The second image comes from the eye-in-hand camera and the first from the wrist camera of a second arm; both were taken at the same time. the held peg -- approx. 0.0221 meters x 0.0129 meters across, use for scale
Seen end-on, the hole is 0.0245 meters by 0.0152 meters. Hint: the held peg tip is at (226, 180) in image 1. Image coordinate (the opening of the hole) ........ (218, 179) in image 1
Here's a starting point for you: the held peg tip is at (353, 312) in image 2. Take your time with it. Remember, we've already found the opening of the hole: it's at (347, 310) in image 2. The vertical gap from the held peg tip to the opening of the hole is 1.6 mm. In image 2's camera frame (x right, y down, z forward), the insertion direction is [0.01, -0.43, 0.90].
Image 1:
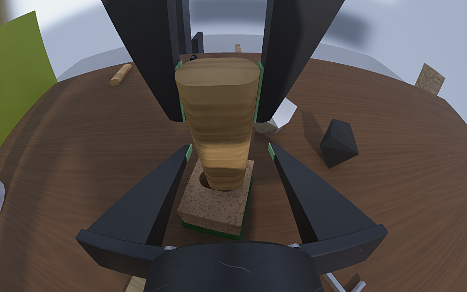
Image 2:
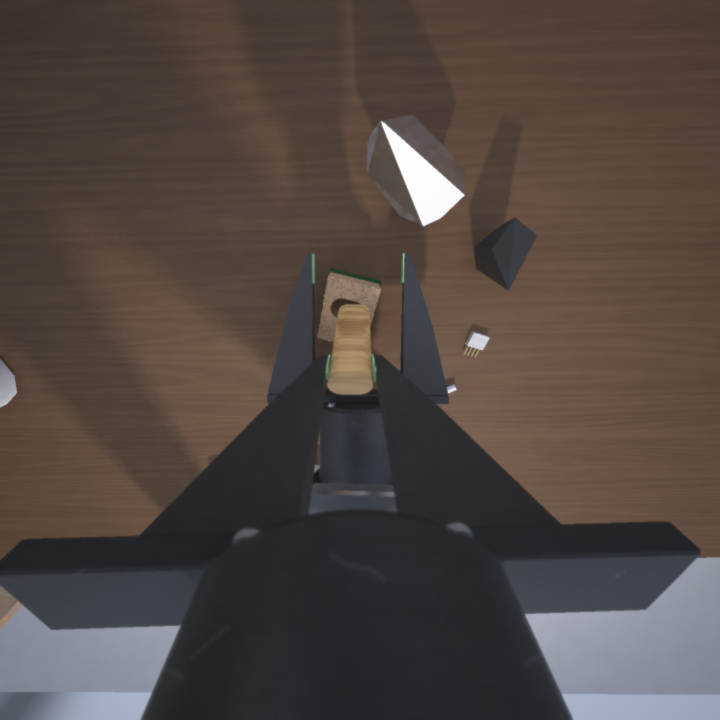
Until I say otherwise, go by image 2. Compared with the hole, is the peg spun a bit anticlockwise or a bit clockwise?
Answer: anticlockwise
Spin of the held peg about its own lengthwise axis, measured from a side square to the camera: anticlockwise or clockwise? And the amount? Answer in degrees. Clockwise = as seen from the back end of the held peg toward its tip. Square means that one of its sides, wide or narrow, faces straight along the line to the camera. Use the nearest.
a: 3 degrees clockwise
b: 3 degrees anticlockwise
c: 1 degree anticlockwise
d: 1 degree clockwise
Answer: b
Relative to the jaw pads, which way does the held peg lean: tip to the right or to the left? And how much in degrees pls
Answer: 3 degrees right
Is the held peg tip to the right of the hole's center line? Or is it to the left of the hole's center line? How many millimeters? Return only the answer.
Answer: 4.8 mm right
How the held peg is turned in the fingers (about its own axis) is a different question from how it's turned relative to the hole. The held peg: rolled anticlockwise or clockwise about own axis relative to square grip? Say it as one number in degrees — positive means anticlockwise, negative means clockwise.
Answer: 0
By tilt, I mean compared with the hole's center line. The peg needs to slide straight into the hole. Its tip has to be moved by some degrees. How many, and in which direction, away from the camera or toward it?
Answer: 11 degrees, away from the camera.
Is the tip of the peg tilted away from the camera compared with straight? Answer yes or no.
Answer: no
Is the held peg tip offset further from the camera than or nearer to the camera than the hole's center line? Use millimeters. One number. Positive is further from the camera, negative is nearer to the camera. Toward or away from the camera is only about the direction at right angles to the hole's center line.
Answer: 1.0
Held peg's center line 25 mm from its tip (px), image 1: (224, 161)
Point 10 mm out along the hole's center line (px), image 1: (217, 170)
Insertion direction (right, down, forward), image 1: [-0.01, 0.68, 0.73]
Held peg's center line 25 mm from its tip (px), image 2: (352, 330)
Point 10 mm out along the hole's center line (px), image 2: (346, 314)
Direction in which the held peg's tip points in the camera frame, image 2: [0.02, -0.60, 0.80]
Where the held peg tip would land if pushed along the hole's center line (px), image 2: (353, 312)
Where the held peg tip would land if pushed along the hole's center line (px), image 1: (226, 181)
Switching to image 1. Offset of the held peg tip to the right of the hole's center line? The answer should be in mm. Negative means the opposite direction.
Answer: 4.6
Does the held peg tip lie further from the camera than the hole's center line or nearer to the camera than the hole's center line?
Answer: Nearer
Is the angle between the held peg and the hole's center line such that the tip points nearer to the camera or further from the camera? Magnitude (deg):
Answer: 11 degrees further
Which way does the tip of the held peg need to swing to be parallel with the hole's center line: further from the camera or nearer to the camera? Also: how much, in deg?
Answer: 11 degrees nearer
